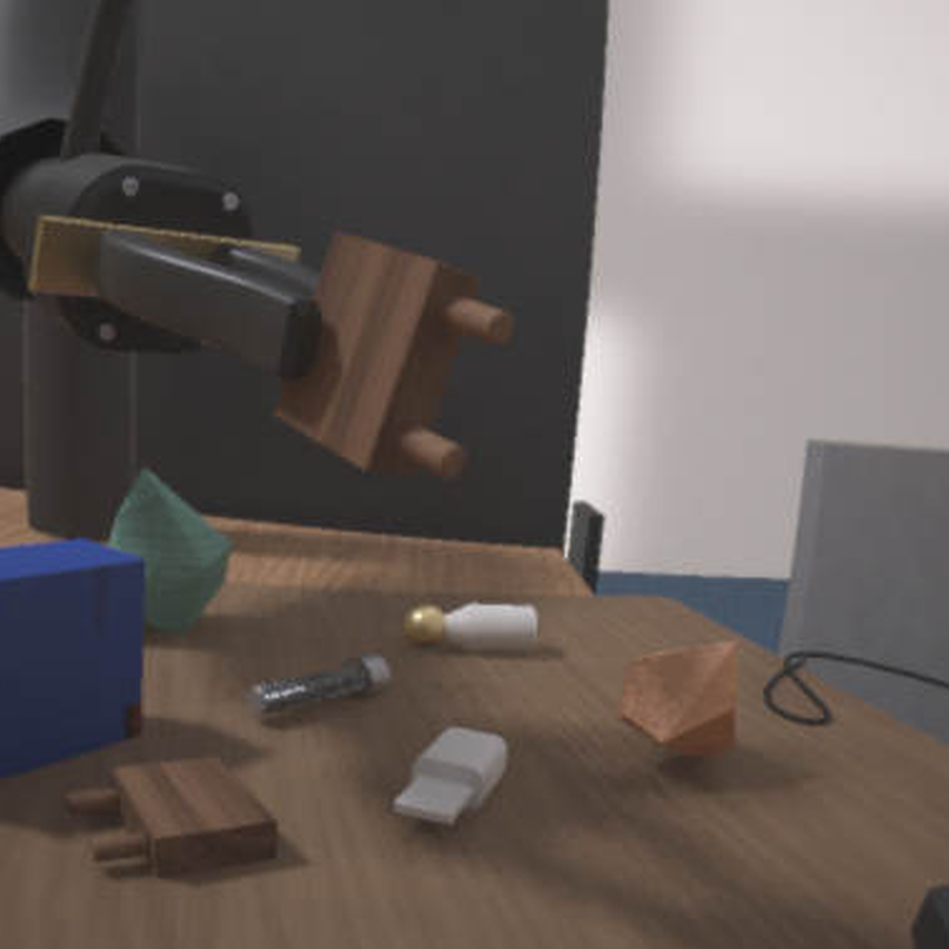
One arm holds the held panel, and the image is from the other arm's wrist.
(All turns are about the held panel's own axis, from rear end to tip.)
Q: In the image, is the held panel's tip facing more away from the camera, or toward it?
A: Toward

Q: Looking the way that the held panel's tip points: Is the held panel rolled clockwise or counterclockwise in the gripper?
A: Counterclockwise
